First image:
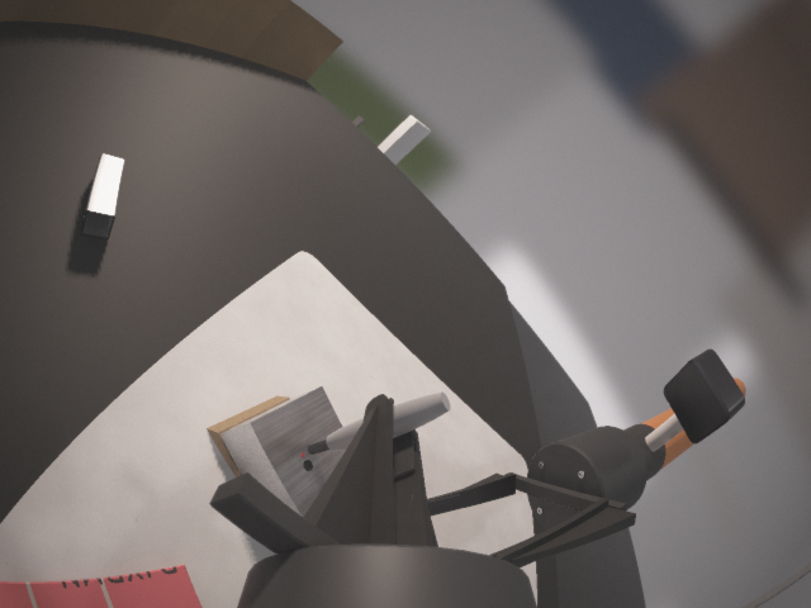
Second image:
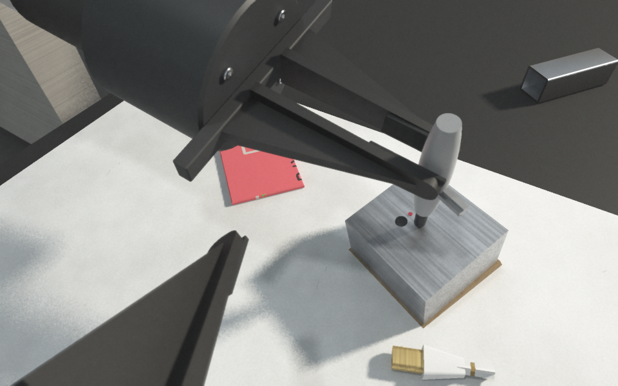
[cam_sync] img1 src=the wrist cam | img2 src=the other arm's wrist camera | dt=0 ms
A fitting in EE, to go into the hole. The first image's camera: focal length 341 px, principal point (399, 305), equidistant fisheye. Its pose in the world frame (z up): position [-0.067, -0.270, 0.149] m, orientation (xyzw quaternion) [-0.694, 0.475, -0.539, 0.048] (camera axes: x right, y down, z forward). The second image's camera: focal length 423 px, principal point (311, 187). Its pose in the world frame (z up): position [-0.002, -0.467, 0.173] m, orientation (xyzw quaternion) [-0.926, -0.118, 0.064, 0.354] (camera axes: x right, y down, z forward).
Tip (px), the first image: (311, 449)
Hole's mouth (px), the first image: (308, 465)
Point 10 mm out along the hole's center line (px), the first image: (322, 462)
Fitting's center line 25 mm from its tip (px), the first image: (351, 436)
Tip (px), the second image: (419, 222)
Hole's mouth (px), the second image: (401, 221)
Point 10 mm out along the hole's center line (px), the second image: (401, 209)
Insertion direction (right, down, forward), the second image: [0.18, 0.58, 0.80]
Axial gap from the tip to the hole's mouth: 0.5 mm
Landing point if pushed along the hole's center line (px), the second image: (419, 222)
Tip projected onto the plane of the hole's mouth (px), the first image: (310, 449)
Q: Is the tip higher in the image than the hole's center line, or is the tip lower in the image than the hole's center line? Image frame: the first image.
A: Higher
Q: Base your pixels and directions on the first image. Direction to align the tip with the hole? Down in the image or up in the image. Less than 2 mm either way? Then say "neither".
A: Down
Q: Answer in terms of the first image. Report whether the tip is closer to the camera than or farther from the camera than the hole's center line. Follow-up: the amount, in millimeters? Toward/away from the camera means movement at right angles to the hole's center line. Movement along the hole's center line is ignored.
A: 4.1 mm farther
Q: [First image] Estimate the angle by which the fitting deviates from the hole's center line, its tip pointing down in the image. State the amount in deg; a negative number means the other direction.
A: 3
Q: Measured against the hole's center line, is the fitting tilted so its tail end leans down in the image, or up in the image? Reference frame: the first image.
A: Up
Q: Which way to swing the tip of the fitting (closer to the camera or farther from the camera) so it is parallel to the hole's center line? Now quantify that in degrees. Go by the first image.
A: 7° farther
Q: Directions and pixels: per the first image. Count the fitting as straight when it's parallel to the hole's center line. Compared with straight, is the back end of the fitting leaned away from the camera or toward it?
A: Away from the camera
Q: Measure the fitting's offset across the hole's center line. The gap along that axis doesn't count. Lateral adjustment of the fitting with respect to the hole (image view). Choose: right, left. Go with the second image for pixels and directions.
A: Left
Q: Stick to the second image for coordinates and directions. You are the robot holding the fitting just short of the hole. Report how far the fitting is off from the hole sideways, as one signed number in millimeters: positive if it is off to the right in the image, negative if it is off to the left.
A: +8.1 mm
